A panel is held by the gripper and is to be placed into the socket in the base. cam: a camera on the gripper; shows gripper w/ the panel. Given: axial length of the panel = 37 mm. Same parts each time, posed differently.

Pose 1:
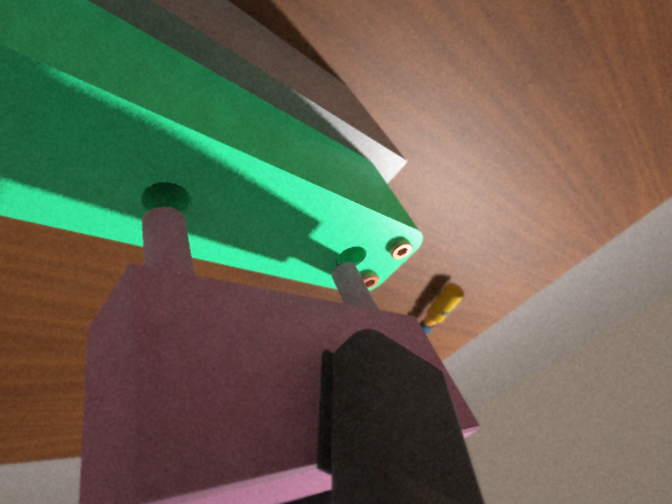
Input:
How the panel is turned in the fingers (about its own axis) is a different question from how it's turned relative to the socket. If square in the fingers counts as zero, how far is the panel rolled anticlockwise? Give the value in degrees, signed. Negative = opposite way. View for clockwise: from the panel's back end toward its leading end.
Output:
0
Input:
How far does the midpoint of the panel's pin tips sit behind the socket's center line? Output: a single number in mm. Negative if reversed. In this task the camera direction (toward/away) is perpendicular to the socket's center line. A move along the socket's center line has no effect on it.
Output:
2.1
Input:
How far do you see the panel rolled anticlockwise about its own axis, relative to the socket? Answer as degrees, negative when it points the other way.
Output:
-2
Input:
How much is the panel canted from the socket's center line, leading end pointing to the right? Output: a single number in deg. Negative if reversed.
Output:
-2
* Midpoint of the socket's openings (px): (276, 234)
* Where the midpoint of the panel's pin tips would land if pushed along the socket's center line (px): (269, 244)

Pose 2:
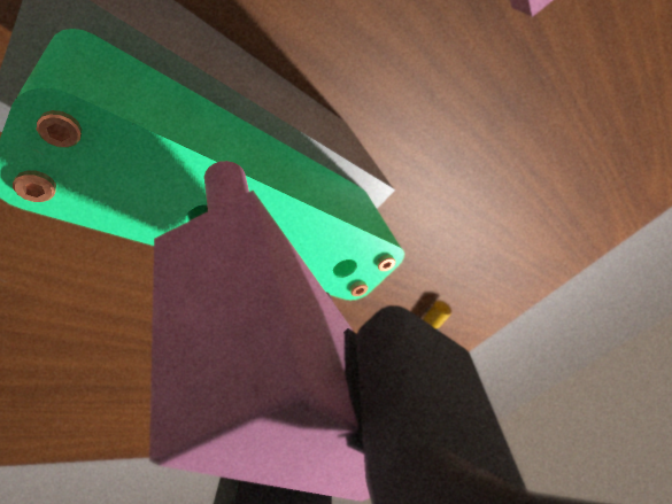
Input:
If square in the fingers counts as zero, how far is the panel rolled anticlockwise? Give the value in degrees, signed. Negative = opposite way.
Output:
-29
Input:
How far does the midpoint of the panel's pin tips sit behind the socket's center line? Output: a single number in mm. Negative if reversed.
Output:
-10.9
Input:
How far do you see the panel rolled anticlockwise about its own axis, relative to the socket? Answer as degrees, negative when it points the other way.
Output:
-29
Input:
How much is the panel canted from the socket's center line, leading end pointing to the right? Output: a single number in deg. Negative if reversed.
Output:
1
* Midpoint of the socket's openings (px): (285, 247)
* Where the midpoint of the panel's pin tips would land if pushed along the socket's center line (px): (269, 213)

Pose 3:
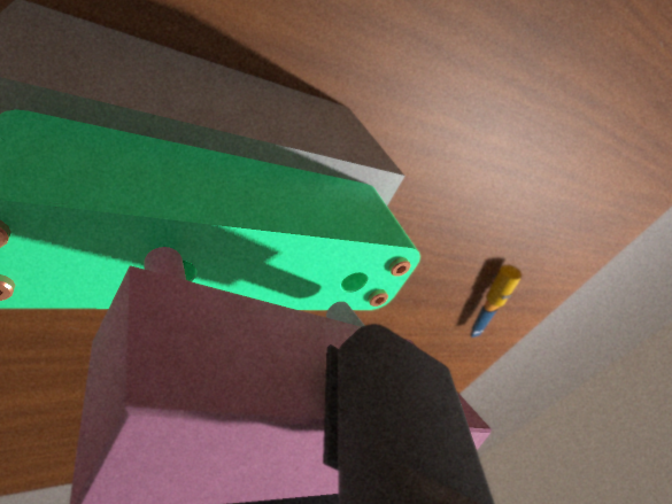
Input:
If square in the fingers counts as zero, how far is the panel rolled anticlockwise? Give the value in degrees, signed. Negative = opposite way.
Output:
2
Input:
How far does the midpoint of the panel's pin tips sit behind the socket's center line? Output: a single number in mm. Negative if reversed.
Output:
-1.8
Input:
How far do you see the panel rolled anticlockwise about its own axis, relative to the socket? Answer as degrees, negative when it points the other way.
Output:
-15
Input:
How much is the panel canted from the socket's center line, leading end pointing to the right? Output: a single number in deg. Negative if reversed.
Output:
-8
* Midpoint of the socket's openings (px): (276, 278)
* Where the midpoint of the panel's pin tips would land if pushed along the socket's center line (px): (260, 277)

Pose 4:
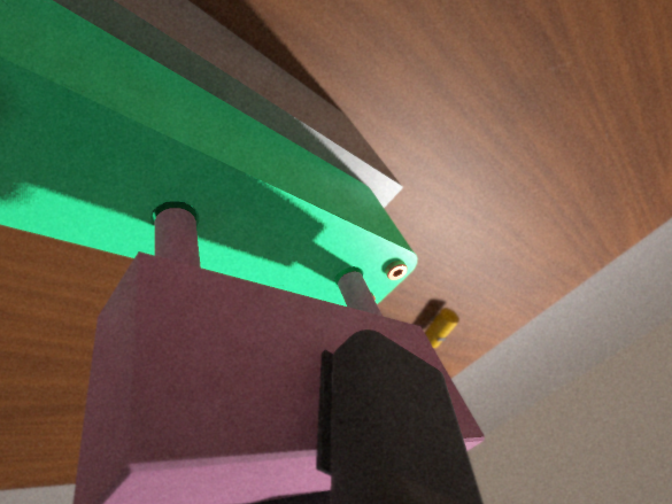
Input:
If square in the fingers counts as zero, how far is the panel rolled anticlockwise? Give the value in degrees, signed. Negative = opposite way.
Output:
0
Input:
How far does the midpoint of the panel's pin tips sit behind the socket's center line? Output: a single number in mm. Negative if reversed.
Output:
0.0
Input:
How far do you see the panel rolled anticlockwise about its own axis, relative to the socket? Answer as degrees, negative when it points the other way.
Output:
0
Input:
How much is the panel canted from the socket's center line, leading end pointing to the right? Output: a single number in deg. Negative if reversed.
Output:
0
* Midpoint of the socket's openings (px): (277, 253)
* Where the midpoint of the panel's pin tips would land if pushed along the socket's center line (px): (277, 253)

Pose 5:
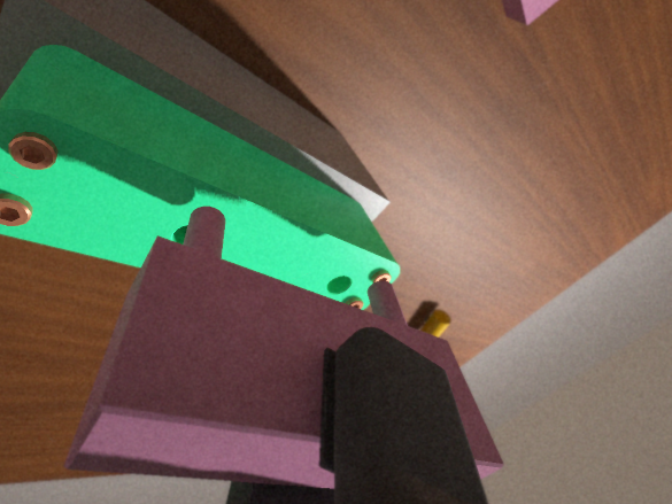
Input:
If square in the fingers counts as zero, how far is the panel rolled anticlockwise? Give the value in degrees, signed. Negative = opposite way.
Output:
4
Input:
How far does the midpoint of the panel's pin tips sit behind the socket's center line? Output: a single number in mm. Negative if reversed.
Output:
-7.0
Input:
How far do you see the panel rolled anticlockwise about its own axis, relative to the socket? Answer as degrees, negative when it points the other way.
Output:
4
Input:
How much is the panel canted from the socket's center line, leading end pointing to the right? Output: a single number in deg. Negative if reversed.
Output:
9
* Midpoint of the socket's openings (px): (276, 265)
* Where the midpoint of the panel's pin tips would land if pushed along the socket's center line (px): (295, 234)

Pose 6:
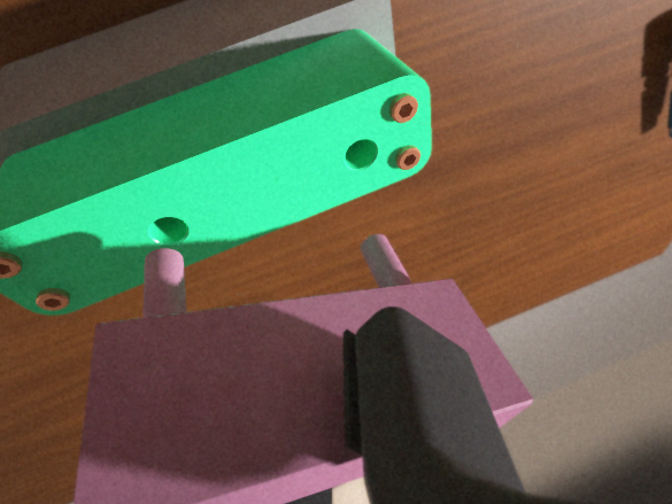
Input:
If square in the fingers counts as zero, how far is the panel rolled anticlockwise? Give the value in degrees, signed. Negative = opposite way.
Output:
28
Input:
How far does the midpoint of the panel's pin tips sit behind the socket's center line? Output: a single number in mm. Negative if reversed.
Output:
6.3
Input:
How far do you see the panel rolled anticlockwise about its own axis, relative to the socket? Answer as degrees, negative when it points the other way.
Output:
-26
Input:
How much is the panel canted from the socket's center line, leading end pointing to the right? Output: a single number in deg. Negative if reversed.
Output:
1
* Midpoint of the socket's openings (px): (266, 192)
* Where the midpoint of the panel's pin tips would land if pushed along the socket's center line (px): (269, 218)

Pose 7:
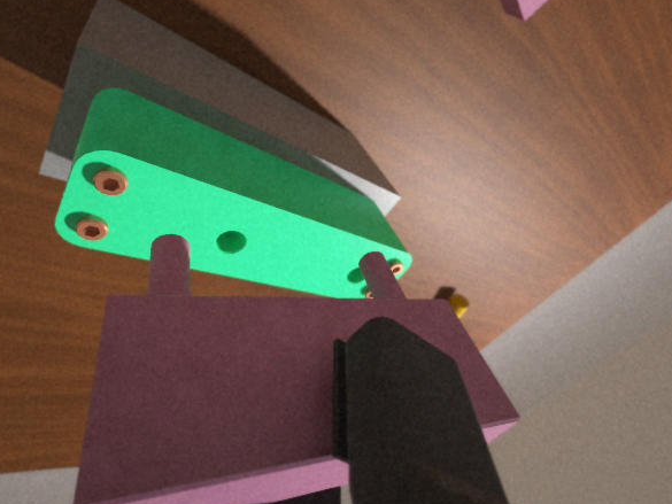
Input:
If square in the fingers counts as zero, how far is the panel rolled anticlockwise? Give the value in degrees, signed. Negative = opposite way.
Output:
19
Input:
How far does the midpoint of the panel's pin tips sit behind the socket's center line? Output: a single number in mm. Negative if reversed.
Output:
-19.6
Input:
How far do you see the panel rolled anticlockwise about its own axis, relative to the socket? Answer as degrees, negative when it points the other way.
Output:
14
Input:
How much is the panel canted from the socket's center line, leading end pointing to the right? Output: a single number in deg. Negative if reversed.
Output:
2
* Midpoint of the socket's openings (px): (302, 261)
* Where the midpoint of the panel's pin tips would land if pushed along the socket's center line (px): (268, 207)

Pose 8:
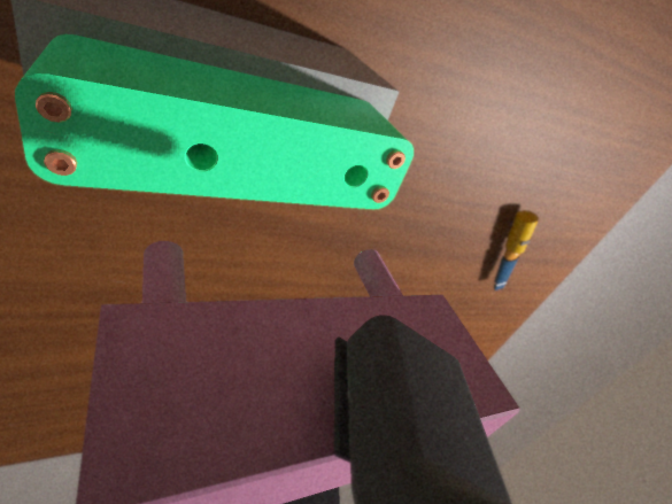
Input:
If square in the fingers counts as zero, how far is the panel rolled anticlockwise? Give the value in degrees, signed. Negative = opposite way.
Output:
20
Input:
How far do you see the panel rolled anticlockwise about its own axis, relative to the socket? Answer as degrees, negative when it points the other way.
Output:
-2
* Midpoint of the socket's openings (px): (286, 167)
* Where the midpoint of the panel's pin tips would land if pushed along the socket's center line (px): (252, 178)
